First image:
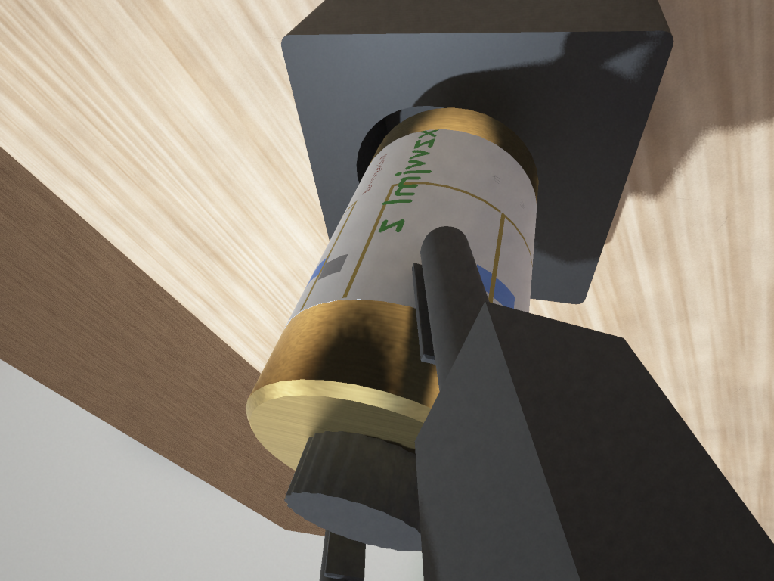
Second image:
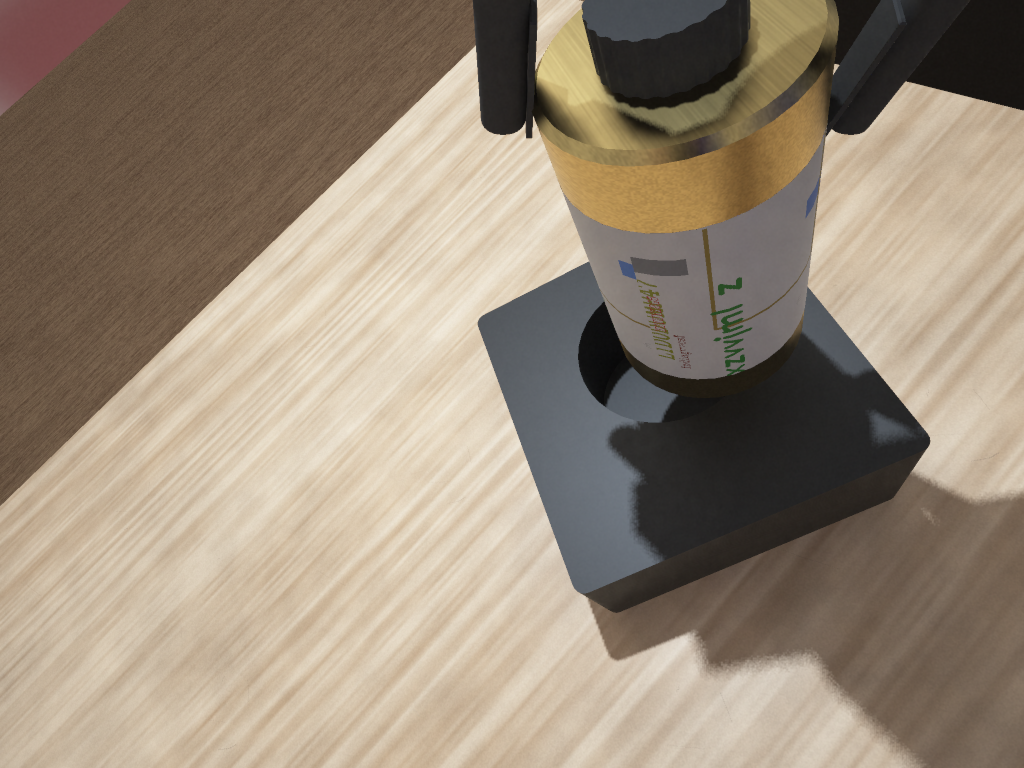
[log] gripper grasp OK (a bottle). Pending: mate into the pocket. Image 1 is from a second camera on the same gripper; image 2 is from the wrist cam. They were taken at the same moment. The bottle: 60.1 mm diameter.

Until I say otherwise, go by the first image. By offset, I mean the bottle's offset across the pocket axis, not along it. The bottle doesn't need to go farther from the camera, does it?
Yes, it does.
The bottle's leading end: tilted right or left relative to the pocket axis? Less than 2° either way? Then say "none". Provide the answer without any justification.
none
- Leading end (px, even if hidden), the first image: (452, 185)
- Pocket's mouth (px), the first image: (430, 181)
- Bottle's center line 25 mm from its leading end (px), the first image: (439, 228)
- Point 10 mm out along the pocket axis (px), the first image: (425, 194)
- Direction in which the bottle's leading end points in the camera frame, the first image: [0.26, -0.72, 0.64]
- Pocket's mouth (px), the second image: (659, 345)
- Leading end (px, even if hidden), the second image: (706, 322)
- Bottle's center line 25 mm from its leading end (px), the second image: (701, 279)
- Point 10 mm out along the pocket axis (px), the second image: (656, 332)
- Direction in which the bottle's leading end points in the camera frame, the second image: [0.34, 0.44, 0.83]
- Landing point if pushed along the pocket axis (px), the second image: (711, 354)
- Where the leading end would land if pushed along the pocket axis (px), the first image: (461, 151)
